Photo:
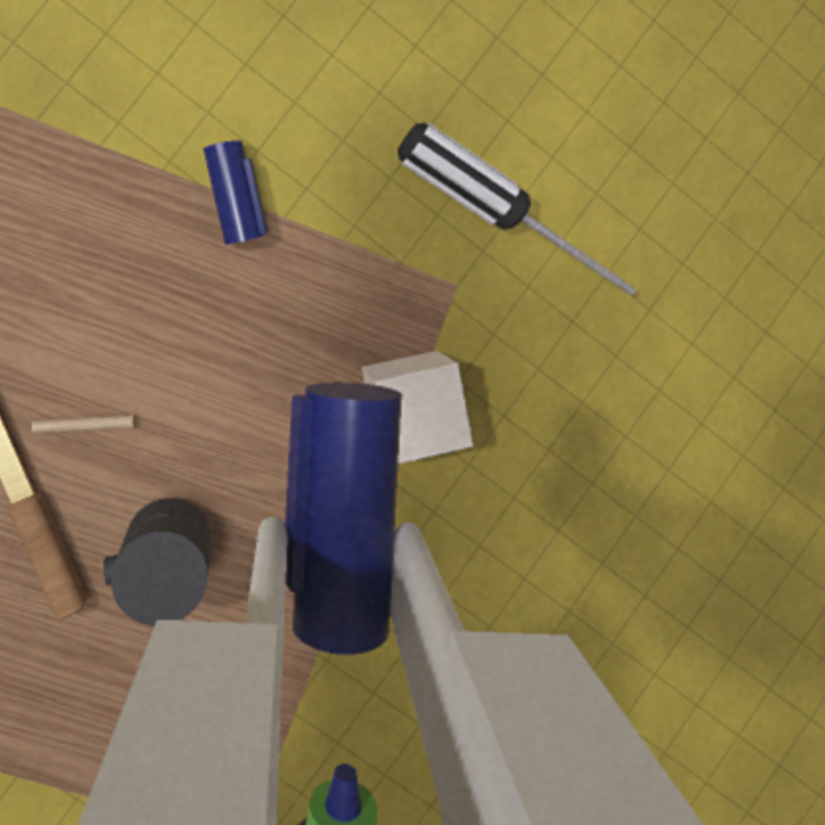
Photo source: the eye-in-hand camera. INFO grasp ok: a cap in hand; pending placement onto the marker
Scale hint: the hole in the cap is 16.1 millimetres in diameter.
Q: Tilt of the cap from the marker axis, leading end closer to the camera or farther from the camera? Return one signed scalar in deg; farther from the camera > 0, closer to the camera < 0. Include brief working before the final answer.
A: If it were straight, the cap would be seen about 58° from end-on
It's seen about 63° from end-on
Its rear end leans 63 - 58 = 5° farther from the camera, so its leading end points closer to the camera
Answer: -5
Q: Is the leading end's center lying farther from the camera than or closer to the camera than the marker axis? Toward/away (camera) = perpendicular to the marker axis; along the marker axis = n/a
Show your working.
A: Leading end at (340, 629), marker at (345, 772)
Gap along the axis ≈ 25.7 mm
Pushed straight on, it lands at (332, 751)
Its miss has a component of 19.3 px farther from the camera
Scale that way ≈ 3.95 px/mm
Offset = 19.3 / 3.95 = 4.9 mm
Answer: Farther
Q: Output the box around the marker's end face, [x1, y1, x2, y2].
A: [334, 763, 356, 781]
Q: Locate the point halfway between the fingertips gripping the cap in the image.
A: (338, 567)
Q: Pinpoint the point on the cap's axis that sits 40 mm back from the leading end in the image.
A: (351, 426)
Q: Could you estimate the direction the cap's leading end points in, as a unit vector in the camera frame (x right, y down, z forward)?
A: [-0.06, 1.00, -0.01]
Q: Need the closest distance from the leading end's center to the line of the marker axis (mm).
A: 5.7 mm
